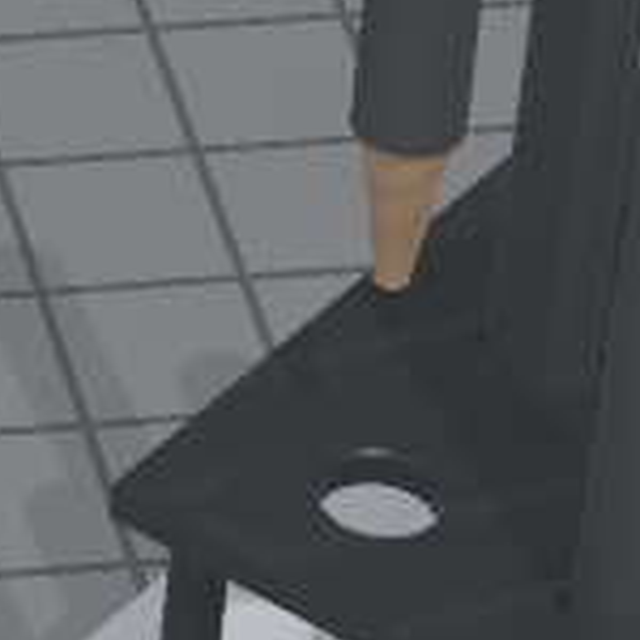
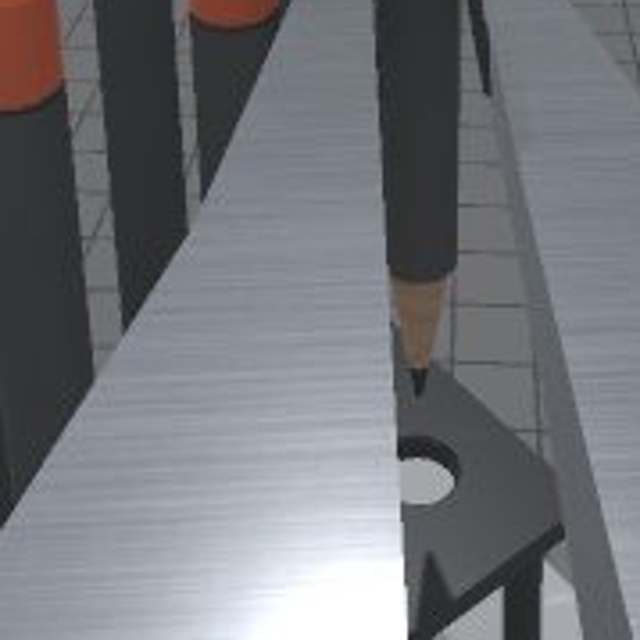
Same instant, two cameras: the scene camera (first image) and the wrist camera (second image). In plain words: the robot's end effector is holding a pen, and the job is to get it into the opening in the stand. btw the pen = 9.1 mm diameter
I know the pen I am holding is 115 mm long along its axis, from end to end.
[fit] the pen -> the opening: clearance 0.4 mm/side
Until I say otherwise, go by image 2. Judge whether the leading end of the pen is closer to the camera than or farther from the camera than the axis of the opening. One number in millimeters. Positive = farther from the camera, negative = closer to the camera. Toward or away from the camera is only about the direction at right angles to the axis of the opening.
-2.8
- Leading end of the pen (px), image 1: (385, 330)
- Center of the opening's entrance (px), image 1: (381, 492)
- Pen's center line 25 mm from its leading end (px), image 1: (413, 74)
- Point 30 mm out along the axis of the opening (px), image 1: (418, 197)
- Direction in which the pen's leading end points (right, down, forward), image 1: [0.00, 0.83, 0.56]
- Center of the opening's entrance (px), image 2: (417, 468)
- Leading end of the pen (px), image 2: (419, 393)
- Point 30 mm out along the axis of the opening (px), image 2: (416, 271)
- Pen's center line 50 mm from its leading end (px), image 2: (417, 34)
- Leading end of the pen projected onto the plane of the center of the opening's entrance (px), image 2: (420, 487)
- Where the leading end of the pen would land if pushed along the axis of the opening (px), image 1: (367, 470)
